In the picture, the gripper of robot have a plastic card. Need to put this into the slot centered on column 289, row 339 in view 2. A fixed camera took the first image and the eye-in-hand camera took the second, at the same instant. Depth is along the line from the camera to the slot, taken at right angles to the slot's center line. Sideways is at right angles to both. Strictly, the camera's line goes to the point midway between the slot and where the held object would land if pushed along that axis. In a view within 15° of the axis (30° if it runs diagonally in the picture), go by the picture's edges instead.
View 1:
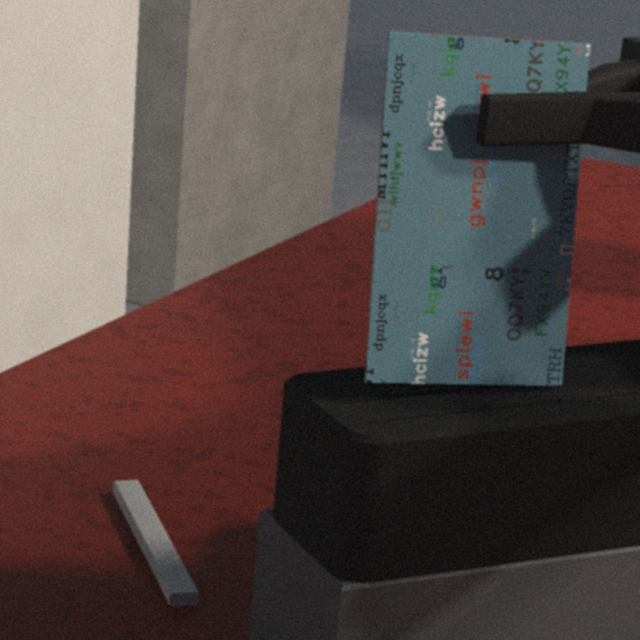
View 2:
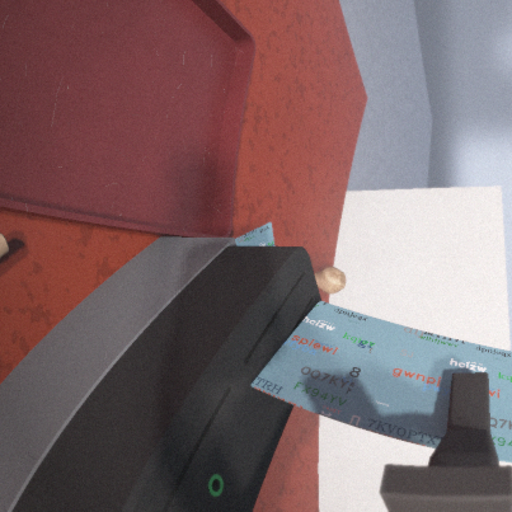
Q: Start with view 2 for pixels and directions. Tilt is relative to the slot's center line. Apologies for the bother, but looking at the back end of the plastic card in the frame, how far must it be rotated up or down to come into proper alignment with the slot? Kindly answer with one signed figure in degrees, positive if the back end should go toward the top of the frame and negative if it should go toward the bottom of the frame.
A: +14°

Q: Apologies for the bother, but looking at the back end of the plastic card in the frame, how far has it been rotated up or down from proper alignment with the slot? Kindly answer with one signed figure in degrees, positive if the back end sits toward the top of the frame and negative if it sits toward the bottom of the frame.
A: -14°

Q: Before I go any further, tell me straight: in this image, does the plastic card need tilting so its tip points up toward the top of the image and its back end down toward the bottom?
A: No

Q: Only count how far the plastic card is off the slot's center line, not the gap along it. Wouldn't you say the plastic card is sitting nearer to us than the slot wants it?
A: Yes

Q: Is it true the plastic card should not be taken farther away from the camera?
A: No

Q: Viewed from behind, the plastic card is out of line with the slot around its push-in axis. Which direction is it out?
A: Clockwise

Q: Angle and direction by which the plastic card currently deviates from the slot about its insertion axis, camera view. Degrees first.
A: 5° clockwise

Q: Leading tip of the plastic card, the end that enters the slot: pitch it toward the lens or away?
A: Away

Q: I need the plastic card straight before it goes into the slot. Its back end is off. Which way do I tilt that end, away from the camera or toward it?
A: Toward the camera.
